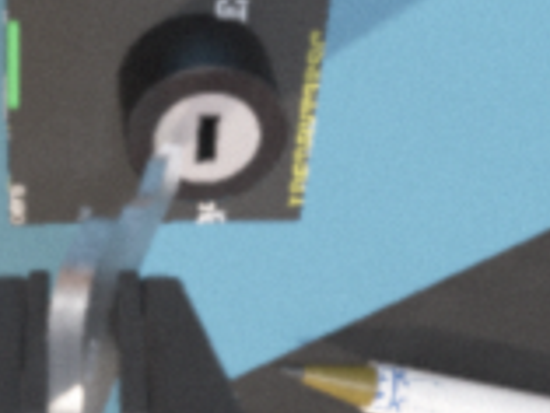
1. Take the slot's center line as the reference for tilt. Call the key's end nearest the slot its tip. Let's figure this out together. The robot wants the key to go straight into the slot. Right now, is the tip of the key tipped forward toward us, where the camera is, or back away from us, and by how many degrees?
Back away from us, 11 degrees.
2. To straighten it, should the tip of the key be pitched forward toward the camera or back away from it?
The tip should be pitched forward toward the camera.
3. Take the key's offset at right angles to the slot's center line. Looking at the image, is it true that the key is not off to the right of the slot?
Yes
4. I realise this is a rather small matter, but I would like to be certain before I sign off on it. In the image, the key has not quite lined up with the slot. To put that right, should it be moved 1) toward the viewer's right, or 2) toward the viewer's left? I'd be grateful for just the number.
1
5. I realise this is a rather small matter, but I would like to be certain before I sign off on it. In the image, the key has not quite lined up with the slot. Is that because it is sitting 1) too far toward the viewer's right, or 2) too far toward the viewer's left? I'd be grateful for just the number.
2
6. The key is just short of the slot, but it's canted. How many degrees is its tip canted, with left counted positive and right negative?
-16°
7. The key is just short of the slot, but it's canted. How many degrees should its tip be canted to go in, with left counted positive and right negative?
+16°
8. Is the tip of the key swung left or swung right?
It's swung right.
